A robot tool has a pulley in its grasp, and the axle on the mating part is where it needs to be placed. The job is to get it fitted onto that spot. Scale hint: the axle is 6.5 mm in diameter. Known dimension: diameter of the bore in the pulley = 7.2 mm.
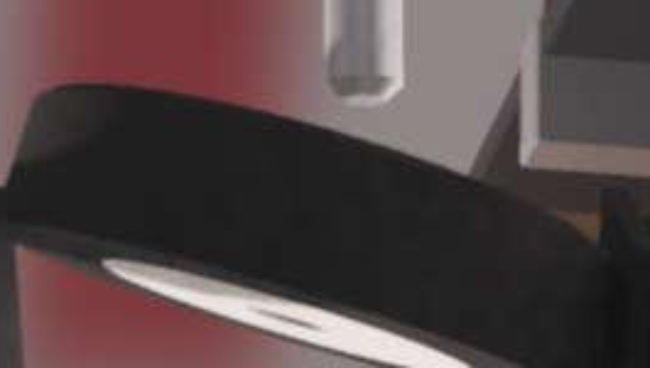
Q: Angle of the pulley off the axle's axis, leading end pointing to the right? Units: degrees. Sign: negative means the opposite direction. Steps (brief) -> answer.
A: Leading end at [326, 189]
10 mm back along its center line: [290, 309]
If it were straight, that would be at [327, 314]
The difference has a component of 36.2 px to the left
At about 12.71 px/mm, that's 36.2 / 12.71 = 2.8 mm
Its rear end leans asin(2.8 / 10) = 16° that way, so its leading end points to the right
So: 16

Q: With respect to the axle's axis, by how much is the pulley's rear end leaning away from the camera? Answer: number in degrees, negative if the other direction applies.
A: 1

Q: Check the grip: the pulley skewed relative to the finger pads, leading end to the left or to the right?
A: right

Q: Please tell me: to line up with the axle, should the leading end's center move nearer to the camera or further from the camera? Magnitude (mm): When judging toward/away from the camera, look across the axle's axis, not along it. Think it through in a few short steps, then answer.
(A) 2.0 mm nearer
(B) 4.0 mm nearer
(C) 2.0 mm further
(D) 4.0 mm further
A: Leading end at [326, 189], axle at [364, 100]
Gap along the axis ≈ 8.3 mm
Pushed straight on, it lands at [326, 88]
Its miss has a component of 12.3 px nearer to the camera
Scale that way ≈ 3.06 px/mm
Offset = 12.3 / 3.06 = 4.0 mm
So: D

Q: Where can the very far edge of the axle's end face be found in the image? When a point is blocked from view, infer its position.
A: [363, 105]

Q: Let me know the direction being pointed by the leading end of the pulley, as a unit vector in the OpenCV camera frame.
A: [0.28, -0.95, 0.12]

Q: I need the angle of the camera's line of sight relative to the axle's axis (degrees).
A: 76

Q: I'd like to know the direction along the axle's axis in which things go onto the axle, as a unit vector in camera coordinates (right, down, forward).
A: [0.00, -0.99, 0.14]

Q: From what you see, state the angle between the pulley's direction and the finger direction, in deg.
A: 62

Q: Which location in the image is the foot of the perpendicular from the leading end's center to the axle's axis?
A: [364, 199]

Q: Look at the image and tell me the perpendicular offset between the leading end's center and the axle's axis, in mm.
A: 5.1

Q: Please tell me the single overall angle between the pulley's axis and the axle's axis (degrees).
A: 17
